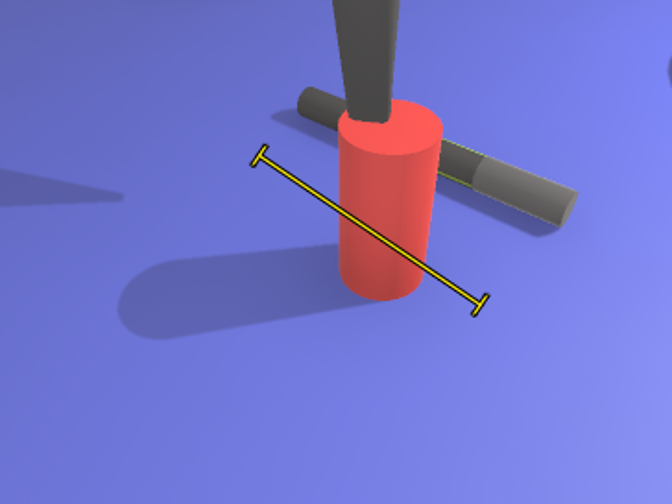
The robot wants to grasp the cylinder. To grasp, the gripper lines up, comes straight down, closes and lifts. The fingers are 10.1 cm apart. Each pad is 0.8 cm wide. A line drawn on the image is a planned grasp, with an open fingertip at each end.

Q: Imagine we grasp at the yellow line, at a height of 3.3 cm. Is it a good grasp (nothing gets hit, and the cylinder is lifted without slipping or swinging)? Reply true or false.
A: false
